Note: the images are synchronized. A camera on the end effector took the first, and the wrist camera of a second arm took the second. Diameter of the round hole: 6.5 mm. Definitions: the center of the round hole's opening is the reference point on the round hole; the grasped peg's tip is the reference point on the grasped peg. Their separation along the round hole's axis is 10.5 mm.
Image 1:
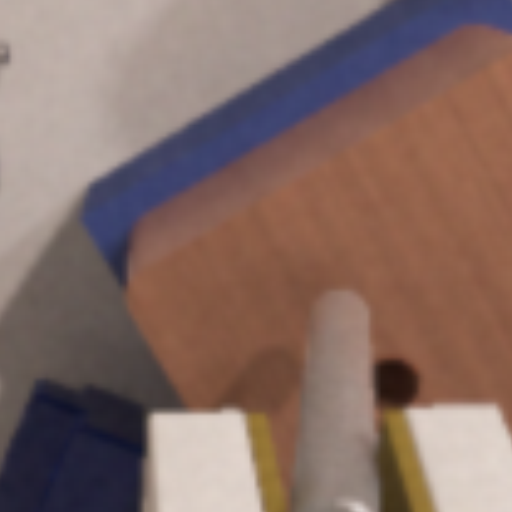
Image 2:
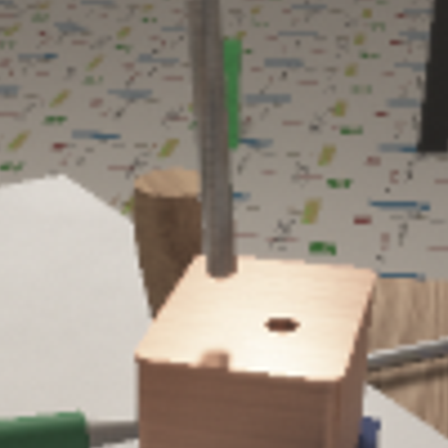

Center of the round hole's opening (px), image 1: (390, 387)
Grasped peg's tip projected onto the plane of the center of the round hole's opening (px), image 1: (329, 298)
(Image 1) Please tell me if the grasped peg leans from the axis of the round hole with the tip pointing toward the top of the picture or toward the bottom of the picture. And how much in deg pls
Down, 0.4°
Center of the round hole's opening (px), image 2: (281, 325)
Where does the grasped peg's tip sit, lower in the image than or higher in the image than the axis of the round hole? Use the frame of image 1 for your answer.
Higher
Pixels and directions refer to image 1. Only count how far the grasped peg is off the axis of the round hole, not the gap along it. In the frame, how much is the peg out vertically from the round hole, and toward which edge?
10.1 mm, toward the top edge
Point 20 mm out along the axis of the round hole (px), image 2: (286, 231)
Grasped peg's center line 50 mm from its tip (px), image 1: (336, 442)
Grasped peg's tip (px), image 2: (221, 273)
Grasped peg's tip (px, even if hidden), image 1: (338, 317)
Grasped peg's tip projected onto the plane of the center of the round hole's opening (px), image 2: (221, 321)
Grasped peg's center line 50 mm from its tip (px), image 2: (203, 11)
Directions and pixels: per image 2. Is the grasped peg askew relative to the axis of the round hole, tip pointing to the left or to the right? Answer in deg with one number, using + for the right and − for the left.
4.3
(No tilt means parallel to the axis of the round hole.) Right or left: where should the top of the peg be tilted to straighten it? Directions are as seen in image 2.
right
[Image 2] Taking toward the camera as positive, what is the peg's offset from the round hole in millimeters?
-1.5 mm
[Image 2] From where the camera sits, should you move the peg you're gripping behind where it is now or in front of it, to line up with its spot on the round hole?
In front
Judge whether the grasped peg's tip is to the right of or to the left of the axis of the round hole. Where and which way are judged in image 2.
Left
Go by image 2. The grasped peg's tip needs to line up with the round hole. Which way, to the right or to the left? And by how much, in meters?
Right, 0.0125 m
